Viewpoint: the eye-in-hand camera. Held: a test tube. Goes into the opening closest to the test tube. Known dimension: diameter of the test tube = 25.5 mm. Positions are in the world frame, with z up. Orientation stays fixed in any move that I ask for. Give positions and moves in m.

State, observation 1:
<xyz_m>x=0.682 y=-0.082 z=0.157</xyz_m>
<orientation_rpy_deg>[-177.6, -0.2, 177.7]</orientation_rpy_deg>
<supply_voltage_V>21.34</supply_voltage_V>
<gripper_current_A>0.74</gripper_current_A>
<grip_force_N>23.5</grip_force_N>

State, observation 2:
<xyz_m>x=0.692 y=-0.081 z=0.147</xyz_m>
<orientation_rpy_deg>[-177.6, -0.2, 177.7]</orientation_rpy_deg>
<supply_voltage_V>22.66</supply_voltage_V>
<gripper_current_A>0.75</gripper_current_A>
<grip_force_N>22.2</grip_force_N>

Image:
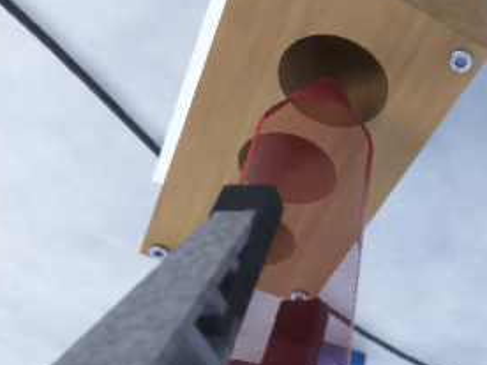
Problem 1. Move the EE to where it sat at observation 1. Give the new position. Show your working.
Now at x=0.692 y=-0.081 z=0.147
Move by x=-0.010 y=-0.001 z=0.010
x: 0.692 - 0.010 = 0.682
y: -0.081 - 0.001 = -0.082
z: 0.147 + 0.010 = 0.157
=> x=0.682 y=-0.082 z=0.157

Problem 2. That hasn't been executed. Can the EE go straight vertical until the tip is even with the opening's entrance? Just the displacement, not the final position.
x=0.000 y=0.000 z=-0.002

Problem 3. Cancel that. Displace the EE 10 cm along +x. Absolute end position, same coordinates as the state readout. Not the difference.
x=0.792 y=-0.081 z=0.147
